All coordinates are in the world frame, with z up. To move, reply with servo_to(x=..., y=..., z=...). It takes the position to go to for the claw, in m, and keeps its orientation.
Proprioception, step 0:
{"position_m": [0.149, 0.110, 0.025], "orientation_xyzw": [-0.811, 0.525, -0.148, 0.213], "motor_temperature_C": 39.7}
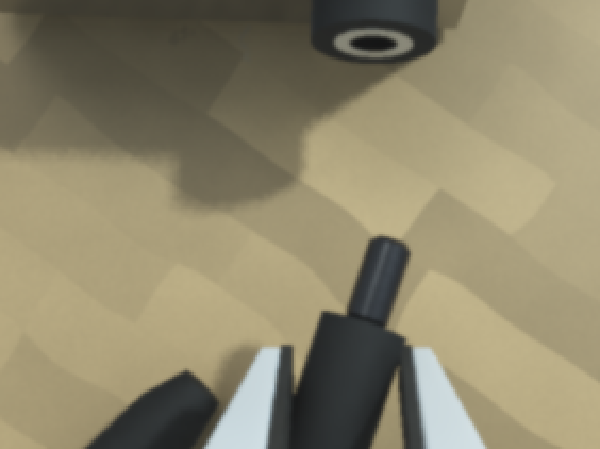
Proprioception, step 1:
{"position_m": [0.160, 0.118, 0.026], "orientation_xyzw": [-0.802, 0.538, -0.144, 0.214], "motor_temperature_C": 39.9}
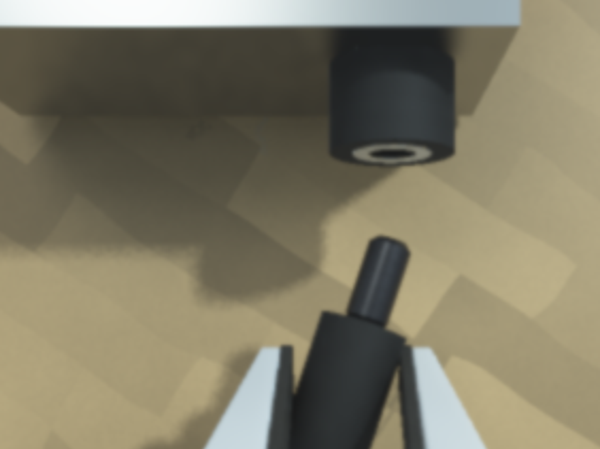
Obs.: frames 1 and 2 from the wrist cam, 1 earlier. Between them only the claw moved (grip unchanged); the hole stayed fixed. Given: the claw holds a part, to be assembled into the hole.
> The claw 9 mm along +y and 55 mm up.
servo_to(x=0.160, y=0.127, z=0.081)
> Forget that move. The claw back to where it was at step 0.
servo_to(x=0.149, y=0.110, z=0.025)
